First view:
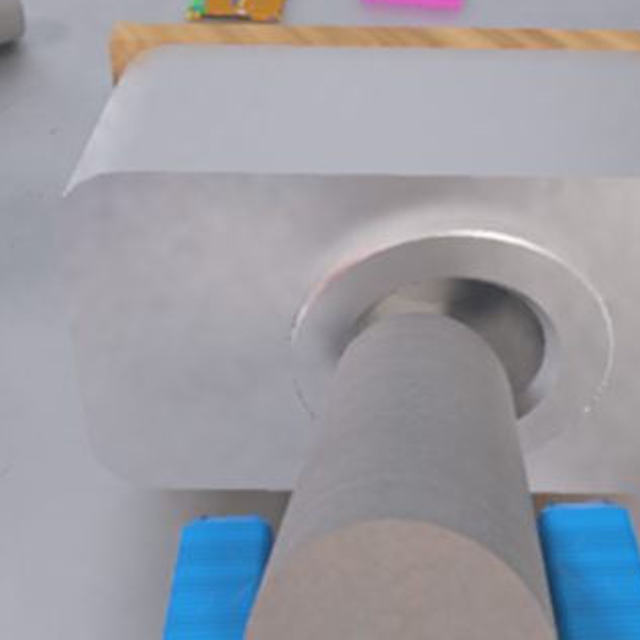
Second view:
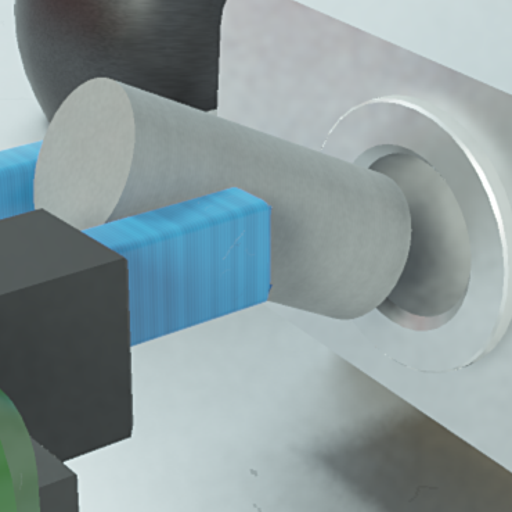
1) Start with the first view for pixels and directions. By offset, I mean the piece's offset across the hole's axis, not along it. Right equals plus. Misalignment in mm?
-4.4 mm

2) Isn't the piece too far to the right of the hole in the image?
No

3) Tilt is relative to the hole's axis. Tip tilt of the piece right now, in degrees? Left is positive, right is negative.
-3°

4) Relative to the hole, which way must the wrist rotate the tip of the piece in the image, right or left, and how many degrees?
Left, 3 degrees

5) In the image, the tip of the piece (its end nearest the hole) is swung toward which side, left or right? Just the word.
right

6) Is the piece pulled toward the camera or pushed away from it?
pushed

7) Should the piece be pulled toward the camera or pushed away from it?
pulled

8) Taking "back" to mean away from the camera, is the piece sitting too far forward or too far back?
too far back

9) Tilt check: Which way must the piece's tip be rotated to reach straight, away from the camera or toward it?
The tip must be rotated 27° toward the camera.

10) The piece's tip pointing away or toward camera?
away
